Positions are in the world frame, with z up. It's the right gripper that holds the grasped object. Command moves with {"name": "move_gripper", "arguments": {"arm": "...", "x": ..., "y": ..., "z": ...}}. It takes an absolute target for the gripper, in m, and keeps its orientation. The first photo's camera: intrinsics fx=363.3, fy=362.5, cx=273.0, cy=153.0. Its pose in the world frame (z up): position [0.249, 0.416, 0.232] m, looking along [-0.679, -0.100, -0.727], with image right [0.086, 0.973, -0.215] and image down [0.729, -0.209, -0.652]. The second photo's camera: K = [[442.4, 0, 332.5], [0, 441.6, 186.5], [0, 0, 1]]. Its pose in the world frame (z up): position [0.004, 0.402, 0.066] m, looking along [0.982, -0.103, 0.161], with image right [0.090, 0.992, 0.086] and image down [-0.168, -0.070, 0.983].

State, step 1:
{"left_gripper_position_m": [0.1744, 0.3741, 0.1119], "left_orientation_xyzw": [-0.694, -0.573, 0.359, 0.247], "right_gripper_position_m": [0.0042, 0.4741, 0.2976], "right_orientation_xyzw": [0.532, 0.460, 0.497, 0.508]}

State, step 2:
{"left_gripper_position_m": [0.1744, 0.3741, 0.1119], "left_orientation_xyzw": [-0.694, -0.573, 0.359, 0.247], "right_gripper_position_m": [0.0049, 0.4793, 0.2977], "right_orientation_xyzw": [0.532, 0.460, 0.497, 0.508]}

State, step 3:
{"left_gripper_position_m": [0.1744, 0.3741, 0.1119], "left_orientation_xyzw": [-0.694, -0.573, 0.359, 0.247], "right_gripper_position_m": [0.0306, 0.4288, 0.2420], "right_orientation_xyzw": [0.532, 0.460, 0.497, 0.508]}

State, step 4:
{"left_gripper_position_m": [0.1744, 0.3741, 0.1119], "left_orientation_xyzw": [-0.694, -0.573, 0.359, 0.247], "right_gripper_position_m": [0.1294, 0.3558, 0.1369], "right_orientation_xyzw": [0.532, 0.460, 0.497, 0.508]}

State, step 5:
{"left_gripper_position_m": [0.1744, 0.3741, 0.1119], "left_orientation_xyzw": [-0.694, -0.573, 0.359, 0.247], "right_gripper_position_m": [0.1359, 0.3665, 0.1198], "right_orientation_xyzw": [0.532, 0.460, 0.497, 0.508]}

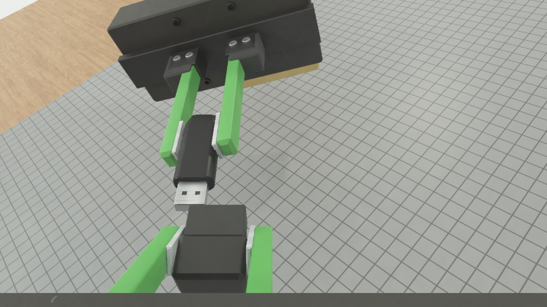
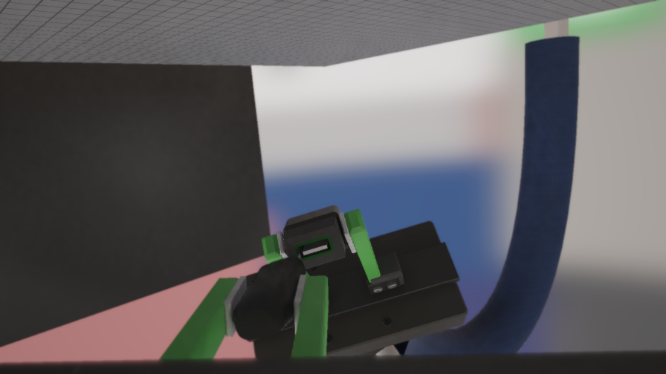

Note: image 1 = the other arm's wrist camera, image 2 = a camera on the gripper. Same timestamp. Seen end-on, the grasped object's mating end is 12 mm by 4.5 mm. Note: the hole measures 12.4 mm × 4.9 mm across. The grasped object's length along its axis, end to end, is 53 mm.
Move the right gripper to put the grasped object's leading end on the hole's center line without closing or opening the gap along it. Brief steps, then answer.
Now at [0.1359, 0.3665, 0.1198]
Move by [0.0010, 0.0109, -0.0043]
x: 0.1359 + 0.0010 = 0.1369
y: 0.3665 + 0.0109 = 0.3774
z: 0.1198 - 0.0043 = 0.1155
Answer: {"name": "move_gripper", "arguments": {"arm": "right", "x": 0.1369, "y": 0.3774, "z": 0.1155}}
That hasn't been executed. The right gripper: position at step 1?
[0.0042, 0.4741, 0.2976]
